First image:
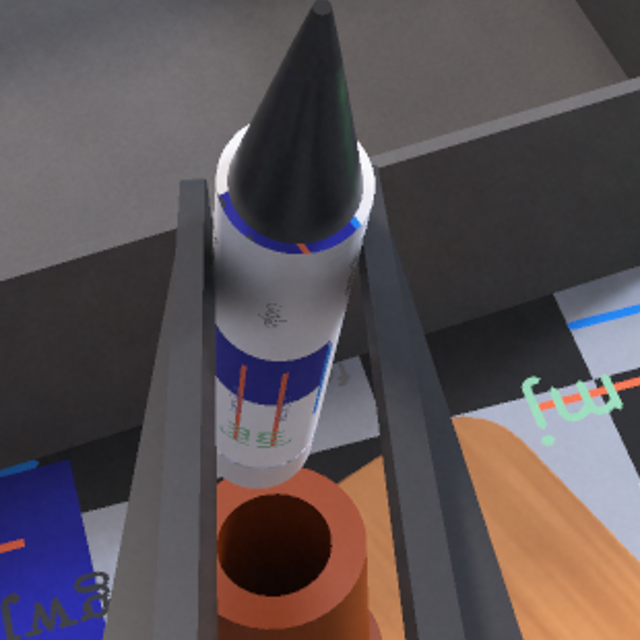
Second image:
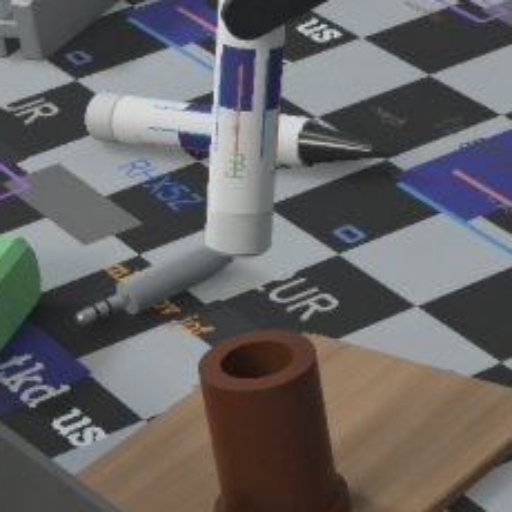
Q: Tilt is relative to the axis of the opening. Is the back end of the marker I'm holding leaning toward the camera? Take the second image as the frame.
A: No.

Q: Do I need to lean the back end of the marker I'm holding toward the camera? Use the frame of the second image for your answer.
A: Yes.

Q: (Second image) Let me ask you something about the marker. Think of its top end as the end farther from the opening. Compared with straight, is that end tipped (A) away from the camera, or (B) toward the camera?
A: A

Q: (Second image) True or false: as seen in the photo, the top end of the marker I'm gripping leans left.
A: False
